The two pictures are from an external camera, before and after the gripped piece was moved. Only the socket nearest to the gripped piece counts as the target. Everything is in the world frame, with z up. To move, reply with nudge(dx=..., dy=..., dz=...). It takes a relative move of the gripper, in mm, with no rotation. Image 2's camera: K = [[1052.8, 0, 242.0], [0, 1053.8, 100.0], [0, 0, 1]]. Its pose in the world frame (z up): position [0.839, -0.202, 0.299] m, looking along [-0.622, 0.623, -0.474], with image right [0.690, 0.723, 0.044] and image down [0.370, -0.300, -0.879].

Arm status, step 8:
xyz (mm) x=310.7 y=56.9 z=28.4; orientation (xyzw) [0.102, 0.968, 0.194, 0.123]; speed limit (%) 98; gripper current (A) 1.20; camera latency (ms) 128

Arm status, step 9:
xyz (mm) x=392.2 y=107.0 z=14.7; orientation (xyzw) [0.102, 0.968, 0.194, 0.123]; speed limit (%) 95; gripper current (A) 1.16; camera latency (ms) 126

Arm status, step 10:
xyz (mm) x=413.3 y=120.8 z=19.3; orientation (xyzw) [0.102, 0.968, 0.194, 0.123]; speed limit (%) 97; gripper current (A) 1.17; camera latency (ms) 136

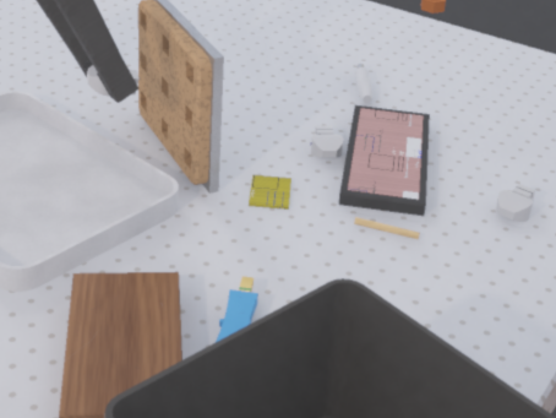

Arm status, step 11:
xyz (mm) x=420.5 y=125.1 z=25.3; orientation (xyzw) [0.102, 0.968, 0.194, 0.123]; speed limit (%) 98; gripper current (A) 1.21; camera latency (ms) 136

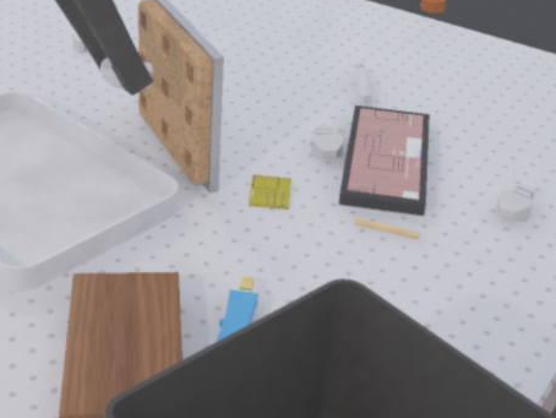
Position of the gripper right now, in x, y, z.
x=420.5 y=125.1 z=25.3
